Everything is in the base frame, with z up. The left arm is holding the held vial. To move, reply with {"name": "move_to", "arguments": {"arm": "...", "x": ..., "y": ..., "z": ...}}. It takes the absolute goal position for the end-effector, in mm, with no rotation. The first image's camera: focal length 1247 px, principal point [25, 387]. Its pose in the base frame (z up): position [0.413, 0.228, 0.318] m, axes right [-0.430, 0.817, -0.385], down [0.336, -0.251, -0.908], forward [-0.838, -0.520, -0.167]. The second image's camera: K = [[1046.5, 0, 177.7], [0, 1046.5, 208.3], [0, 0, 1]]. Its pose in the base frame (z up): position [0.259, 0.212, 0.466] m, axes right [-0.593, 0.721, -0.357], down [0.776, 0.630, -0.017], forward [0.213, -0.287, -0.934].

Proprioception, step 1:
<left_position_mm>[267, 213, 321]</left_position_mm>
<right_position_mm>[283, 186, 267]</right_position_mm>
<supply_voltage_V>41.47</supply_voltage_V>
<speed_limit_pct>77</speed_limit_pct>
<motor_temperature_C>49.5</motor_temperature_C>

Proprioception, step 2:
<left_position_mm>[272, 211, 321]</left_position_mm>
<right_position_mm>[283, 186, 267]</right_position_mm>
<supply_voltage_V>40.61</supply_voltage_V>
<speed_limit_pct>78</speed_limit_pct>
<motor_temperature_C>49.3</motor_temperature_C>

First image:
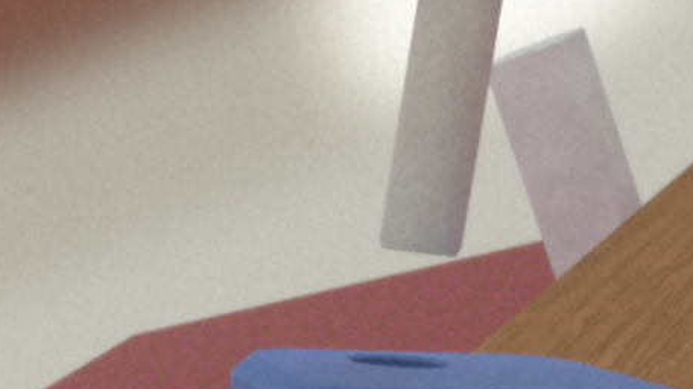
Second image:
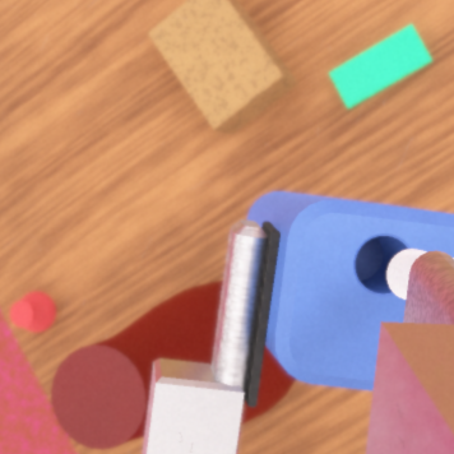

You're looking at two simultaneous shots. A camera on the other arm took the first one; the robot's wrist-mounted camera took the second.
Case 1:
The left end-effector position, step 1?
[267, 213, 321]
